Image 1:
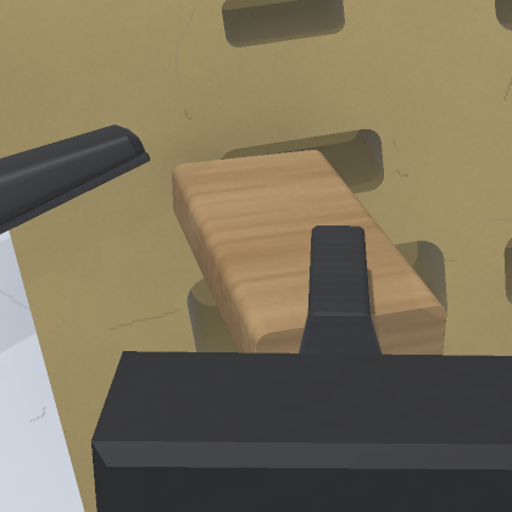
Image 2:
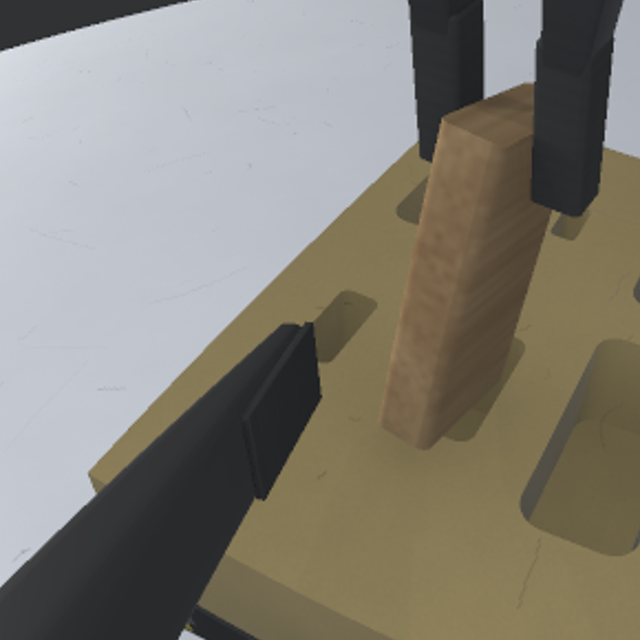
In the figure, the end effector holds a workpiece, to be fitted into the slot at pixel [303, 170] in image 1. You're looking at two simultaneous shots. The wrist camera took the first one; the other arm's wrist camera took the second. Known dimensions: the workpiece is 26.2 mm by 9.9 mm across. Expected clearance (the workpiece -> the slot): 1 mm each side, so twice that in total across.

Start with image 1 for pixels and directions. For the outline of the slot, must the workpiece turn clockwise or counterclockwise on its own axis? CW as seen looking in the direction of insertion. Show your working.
Across its tip, its midline runs from (172, 191) to (322, 174)
Matched to the slot, that would run from (173, 200) to (322, 166)
So it's rolled about 7° clockwise
Final answer: counterclockwise

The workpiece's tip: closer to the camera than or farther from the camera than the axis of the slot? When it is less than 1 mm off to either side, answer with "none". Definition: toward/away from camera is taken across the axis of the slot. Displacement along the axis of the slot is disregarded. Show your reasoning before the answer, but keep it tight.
Image 1: tip at (249, 183), slot at (303, 170)
Image 2: tip at (442, 397), slot at (470, 379)
Let g be the gap along the axis, d the offset away from image 1's camera, and s the offset to the right in image 1
s ≈ -9.5 mm
In image 1 it looks -1.1 mm out along the axis: 0.41 g + 0.91 d + 0.06 s = -1.1
In image 2 it looks -3.7 mm out along the axis: 0.68 g - 0.14 d + 0.72 s = -3.7
Solving: g = 4.1 mm, d = -2.4 mm
Final answer: closer

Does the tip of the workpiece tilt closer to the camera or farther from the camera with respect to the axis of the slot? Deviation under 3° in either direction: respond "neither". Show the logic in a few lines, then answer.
If it were straight, the workpiece would be seen about 24° from end-on
It's seen about 29° from end-on
Its back end leans 29 - 24 = 5° farther from the camera, so its tip points closer to the camera
Final answer: closer

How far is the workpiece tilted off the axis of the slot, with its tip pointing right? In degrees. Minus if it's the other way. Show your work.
Tip at (249, 183)
30 mm back along its center line: (302, 268)
If it were straight, that would be at (268, 264)
The difference has a component of 30.8 px right
At about 6.88 px/mm, that's 30.8 / 6.88 = 4.5 mm
Its back end leans asin(4.5 / 30) = 9° that way, so its tip points left
Final answer: -9
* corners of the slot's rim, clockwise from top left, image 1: (218, 151), (379, 126), (385, 188), (228, 214)
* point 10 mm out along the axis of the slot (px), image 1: (312, 193)
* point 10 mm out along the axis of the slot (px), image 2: (475, 339)
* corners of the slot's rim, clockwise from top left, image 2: (472, 320), (530, 342), (468, 446), (404, 419)
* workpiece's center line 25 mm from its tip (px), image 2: (474, 274)
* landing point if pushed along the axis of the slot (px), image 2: (441, 413)
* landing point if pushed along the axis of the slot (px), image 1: (247, 173)

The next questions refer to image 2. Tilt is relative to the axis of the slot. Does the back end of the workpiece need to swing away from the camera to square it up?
No
